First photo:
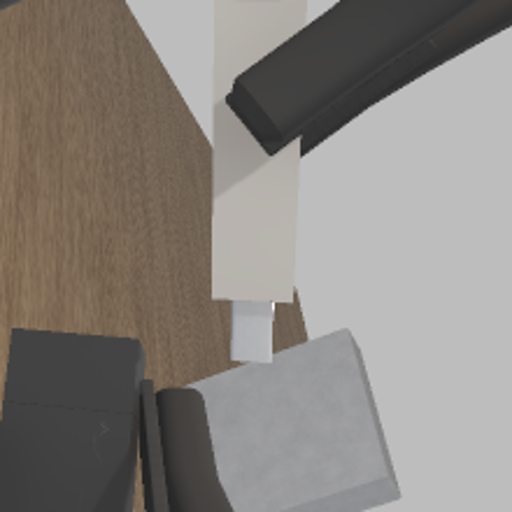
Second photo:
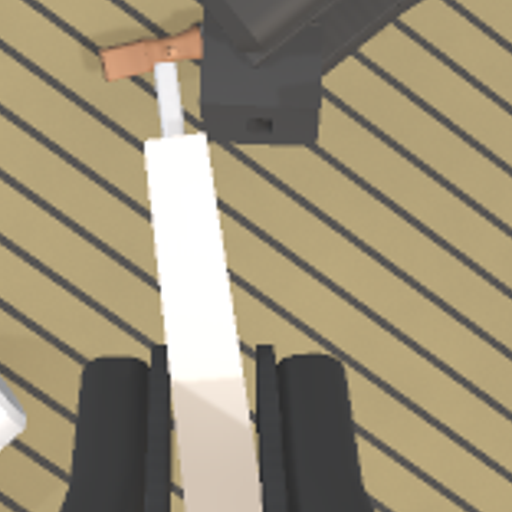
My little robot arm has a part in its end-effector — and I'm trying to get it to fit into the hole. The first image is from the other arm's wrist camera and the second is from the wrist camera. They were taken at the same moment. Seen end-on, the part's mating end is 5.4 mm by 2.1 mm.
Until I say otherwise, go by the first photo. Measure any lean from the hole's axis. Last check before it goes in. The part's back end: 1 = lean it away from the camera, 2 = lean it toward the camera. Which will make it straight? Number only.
1
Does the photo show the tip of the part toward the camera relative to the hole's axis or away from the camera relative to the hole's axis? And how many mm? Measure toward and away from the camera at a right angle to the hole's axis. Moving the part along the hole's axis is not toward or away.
away, 7.6 mm
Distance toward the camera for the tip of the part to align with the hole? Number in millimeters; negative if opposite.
7.6
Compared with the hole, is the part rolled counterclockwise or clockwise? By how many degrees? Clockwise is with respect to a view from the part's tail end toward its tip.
clockwise, 1°
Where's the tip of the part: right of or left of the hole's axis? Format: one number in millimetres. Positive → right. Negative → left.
22.2
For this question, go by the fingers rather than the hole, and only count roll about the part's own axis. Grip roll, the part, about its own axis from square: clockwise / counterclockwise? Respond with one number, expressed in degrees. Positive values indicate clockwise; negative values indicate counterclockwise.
0
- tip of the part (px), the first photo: (251, 361)
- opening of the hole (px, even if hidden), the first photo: (80, 341)
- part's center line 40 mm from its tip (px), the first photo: (259, 65)
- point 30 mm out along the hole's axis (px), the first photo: (103, 121)
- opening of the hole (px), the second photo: (260, 126)
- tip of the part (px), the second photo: (165, 69)
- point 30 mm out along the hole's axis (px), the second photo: (248, 414)
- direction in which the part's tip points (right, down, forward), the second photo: [-0.12, -0.92, 0.36]
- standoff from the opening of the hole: 0.7 mm
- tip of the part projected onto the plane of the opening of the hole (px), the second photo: (165, 62)
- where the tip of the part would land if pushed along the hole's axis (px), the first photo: (250, 367)
